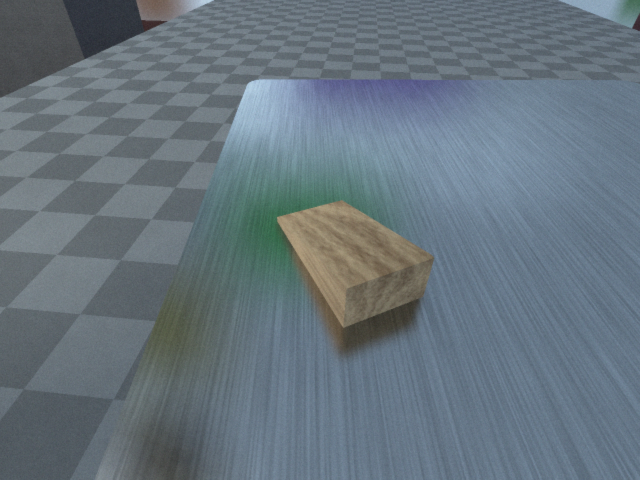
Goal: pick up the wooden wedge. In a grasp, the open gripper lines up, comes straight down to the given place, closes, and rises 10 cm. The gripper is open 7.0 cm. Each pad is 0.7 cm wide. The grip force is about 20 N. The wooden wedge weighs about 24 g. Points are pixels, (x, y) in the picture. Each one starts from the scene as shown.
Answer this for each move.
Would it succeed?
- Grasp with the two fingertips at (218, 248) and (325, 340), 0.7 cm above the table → No
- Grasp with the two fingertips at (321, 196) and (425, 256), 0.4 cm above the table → No
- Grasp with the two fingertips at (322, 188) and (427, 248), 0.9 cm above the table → No
